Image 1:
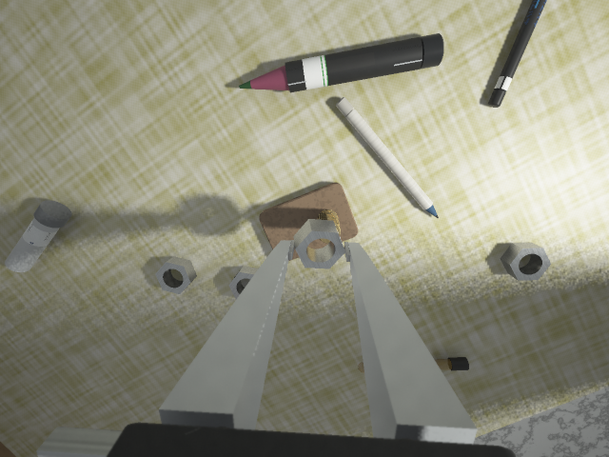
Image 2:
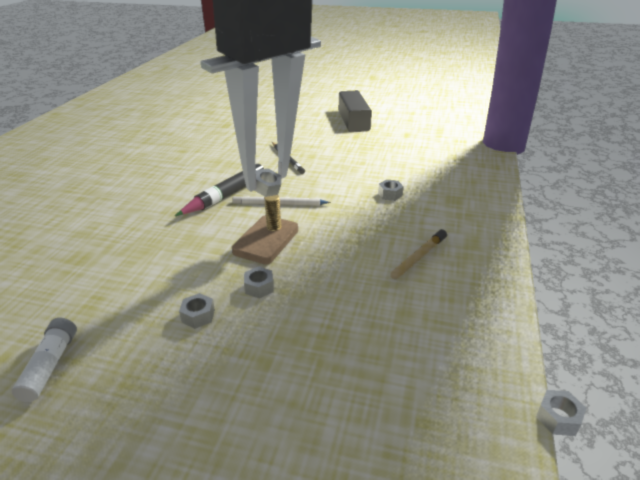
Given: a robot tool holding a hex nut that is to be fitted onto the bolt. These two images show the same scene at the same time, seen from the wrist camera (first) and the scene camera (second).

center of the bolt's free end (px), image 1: (328,232)
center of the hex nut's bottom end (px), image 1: (317,237)
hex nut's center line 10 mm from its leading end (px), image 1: (319,247)
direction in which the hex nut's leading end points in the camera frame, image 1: [-0.10, -0.53, 0.84]
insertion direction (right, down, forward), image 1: [0.06, -0.26, 0.96]
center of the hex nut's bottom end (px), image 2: (265,188)
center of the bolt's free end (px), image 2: (271,196)
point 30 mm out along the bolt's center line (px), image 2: (269,170)
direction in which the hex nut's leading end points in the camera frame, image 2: [-0.30, 0.72, 0.62]
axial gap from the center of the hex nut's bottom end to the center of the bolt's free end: 12.8 mm
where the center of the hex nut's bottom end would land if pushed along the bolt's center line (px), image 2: (266,199)
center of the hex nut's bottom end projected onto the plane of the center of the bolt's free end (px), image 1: (317,231)
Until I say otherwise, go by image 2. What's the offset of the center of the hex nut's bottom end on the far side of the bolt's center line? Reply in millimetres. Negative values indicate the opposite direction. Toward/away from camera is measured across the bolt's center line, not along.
-4.0
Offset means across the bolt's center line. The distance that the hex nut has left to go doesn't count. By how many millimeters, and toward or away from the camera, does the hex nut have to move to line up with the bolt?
4.0 mm away from the camera.
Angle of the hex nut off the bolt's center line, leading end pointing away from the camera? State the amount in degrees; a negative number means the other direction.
8
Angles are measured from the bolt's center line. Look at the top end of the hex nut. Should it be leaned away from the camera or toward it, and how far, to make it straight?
Away from the camera, 8 degrees
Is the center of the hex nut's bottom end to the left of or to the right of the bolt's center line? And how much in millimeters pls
5.7 mm left
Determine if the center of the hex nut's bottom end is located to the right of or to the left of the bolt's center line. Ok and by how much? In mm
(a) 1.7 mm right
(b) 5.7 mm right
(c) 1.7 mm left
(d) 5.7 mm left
d
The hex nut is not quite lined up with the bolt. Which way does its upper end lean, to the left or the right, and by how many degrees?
To the right, 17°
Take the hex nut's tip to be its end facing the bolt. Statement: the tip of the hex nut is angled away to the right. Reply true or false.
false
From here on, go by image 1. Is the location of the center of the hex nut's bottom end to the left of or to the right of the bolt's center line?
left
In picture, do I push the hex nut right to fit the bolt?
Yes
